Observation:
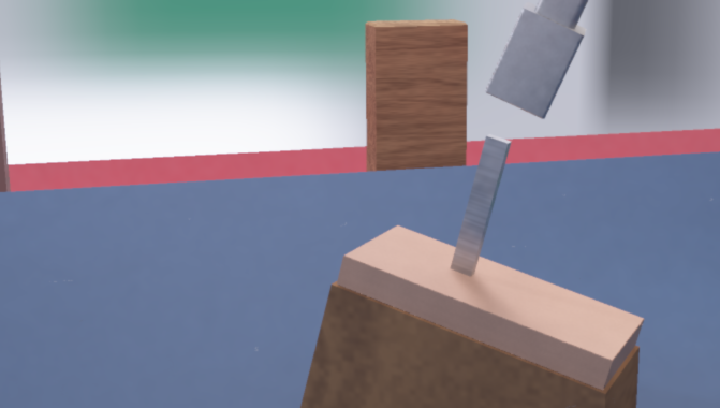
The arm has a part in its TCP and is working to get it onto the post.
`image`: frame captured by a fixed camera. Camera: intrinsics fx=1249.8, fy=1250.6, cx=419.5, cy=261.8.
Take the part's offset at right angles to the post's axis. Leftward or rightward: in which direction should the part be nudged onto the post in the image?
Leftward
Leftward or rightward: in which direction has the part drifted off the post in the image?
Rightward
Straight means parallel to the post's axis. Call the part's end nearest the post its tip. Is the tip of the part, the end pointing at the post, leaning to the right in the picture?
No
